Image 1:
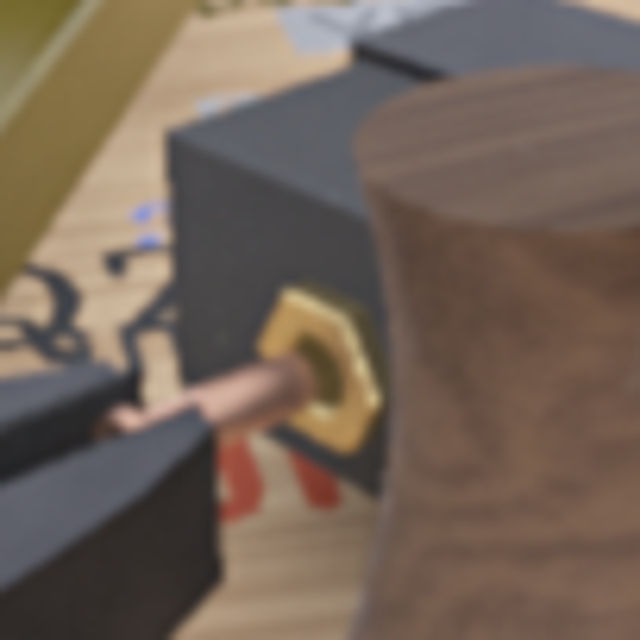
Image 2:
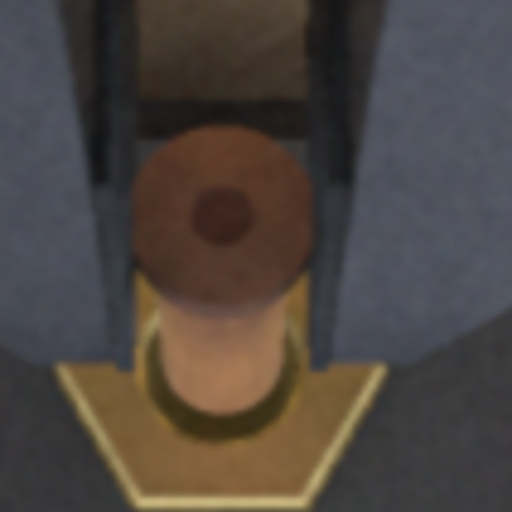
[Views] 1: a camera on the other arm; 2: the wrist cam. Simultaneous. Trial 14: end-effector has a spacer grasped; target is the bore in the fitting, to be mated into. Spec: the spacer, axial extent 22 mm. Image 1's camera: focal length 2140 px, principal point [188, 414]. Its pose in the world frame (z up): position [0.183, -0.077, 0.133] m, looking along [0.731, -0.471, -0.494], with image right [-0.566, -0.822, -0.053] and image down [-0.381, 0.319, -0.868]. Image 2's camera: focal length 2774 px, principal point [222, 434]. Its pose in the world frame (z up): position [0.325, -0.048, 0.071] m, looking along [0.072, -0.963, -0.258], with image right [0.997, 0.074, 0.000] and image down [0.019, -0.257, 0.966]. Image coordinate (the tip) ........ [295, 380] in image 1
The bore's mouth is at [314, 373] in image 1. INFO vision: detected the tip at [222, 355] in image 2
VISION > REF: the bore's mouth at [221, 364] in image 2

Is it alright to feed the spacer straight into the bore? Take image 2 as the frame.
Yes. It's lined up and straight, so guide it straight in.
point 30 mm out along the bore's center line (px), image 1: [76, 480]
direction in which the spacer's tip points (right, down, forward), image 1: [0.78, -0.35, 0.52]
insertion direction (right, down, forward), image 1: [0.78, -0.35, 0.52]
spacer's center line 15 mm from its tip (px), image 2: [222, 265]
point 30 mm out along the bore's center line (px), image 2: [221, 170]
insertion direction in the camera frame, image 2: [0.00, 0.26, 0.97]
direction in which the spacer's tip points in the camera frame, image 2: [0.00, 0.26, 0.97]
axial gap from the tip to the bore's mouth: 2.6 mm
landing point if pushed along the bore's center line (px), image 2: [222, 368]
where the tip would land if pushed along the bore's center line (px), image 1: [314, 371]
